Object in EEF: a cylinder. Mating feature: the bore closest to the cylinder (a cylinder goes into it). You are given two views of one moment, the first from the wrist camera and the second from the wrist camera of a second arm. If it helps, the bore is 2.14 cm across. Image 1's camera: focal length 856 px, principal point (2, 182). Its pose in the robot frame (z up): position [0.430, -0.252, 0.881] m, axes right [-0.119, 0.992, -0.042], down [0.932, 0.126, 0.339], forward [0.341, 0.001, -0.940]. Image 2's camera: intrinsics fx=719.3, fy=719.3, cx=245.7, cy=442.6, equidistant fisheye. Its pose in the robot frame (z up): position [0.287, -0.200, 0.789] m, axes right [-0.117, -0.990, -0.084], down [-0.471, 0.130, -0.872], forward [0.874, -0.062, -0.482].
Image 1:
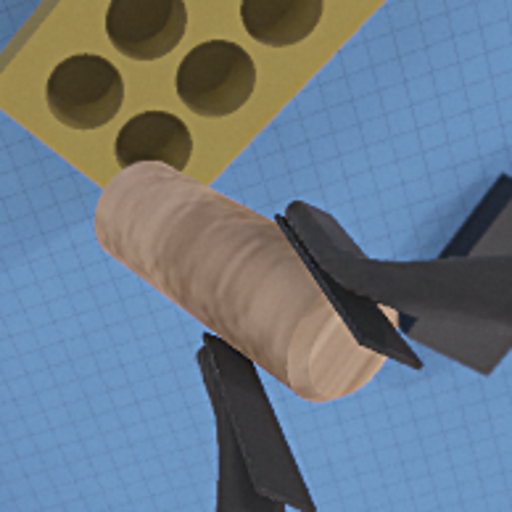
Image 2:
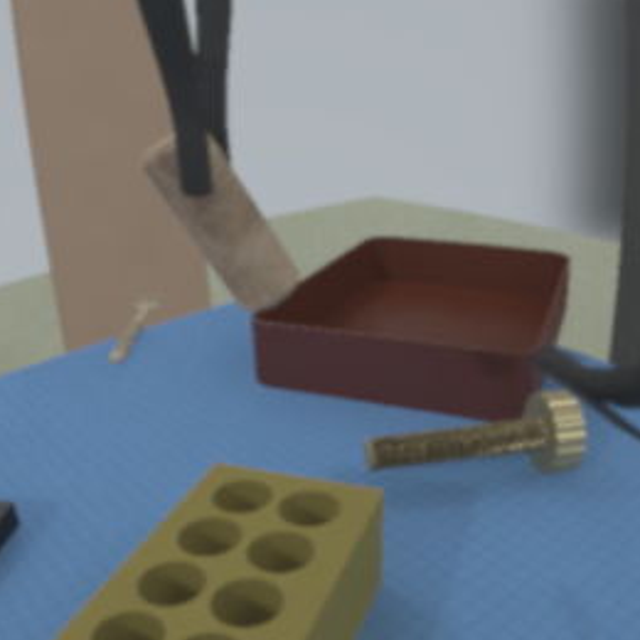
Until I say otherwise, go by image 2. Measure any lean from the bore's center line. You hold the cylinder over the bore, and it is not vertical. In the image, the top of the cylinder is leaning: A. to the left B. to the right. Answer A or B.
A
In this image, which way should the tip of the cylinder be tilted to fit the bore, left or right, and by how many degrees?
Left, 27 degrees
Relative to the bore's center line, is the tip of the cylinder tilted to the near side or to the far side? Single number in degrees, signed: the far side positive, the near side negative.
7
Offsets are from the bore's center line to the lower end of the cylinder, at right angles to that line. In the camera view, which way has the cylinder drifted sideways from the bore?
To the left
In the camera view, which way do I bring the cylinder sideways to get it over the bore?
To the right
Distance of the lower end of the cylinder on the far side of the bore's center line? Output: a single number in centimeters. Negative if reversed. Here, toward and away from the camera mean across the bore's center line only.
0.27
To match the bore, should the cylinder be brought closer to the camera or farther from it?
Closer
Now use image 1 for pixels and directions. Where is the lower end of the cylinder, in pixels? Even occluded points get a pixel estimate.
(134, 207)
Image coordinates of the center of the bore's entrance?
(84, 92)
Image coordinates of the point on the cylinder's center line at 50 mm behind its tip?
(328, 329)
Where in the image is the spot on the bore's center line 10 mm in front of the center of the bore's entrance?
(86, 101)
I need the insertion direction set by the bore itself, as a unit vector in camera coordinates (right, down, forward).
[0.04, -0.34, 0.94]
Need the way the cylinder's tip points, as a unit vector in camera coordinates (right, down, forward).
[-0.43, -0.33, 0.84]
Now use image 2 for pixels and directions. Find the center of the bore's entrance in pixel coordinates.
(309, 508)
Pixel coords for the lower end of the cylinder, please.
(273, 294)
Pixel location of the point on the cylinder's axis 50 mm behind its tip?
(177, 153)
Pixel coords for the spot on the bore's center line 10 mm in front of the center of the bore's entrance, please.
(308, 482)
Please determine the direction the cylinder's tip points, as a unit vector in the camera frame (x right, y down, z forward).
[0.53, 0.69, 0.48]
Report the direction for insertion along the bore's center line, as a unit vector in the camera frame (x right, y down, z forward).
[0.08, 0.87, 0.48]
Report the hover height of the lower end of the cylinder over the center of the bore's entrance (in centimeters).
7.38 cm
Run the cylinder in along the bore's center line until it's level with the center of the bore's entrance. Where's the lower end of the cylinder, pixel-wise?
(287, 504)
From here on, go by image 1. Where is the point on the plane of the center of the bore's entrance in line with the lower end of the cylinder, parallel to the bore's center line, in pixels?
(106, 108)
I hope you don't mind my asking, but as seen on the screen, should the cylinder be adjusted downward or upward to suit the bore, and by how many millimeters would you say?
Upward, 4.5 mm
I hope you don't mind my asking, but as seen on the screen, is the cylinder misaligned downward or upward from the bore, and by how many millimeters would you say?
Downward, 4.5 mm
